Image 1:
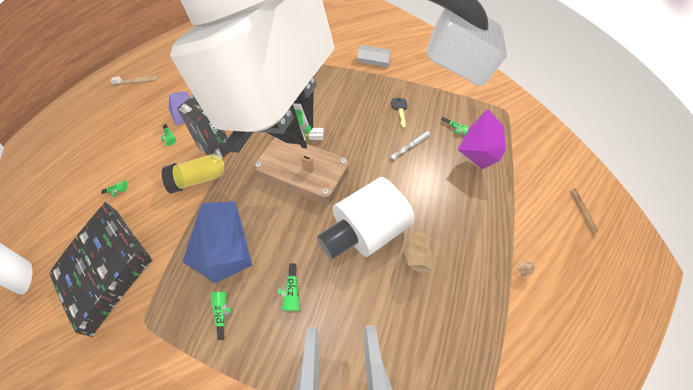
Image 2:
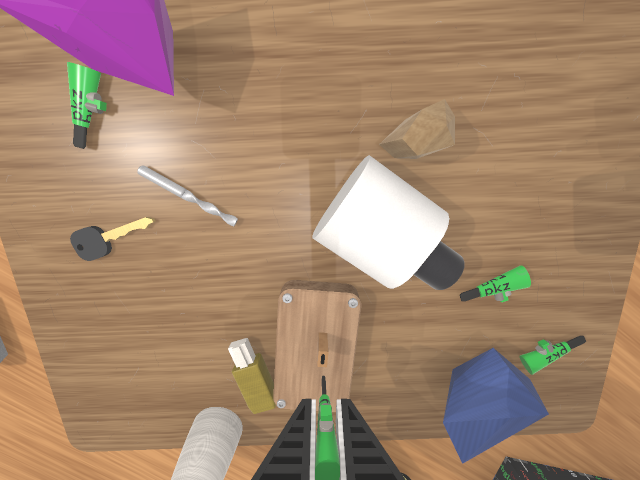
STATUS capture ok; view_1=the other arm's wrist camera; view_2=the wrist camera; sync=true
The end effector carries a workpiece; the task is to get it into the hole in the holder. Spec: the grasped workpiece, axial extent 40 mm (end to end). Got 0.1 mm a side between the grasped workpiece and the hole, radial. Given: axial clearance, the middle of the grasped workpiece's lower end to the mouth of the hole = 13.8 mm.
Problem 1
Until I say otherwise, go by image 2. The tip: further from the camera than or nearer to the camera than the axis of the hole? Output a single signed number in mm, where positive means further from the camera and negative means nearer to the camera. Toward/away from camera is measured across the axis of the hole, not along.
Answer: 0.6
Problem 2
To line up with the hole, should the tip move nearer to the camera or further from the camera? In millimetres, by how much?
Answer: 0.6 mm nearer
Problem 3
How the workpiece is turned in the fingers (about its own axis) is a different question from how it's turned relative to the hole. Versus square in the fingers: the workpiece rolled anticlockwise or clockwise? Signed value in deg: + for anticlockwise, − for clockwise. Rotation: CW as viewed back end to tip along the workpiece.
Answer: 0
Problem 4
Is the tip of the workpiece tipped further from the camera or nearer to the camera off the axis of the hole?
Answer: nearer
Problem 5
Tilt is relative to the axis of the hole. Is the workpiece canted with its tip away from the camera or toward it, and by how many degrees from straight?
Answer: Tip toward the camera, 6°
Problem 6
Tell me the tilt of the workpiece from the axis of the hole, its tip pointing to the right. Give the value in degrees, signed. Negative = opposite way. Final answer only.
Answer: -1
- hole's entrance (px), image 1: [306, 157]
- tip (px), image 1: [304, 147]
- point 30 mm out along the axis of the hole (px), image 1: [303, 135]
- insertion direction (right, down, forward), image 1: [-0.01, 0.52, 0.85]
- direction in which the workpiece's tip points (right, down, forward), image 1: [0.10, 0.53, 0.84]
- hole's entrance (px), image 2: [322, 359]
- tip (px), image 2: [323, 379]
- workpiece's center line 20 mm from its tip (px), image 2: [325, 418]
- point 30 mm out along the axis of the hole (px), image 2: [323, 405]
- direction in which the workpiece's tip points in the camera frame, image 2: [-0.03, -0.34, 0.94]
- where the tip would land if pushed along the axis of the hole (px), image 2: [323, 360]
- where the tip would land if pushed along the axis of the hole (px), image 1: [305, 157]
